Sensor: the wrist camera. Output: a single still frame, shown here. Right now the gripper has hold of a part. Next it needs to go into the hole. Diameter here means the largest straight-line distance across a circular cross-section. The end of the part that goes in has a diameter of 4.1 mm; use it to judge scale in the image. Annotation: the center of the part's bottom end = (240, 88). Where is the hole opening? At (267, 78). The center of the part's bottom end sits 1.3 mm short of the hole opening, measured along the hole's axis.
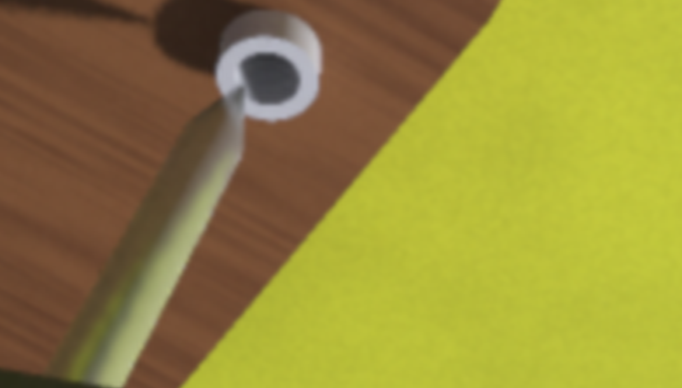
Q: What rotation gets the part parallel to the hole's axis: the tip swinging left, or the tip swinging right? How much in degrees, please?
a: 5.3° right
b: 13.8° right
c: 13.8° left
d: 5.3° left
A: c
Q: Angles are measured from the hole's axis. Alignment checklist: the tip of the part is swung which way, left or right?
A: right
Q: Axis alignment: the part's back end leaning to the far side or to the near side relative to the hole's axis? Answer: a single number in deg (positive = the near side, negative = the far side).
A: -1.7
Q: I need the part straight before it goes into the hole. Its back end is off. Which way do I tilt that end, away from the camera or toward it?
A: Toward the camera.
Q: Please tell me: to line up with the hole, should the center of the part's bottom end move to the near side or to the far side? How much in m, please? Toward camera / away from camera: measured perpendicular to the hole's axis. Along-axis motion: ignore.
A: 0.000 m
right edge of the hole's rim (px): (300, 83)
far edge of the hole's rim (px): (264, 105)
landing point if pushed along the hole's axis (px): (242, 77)
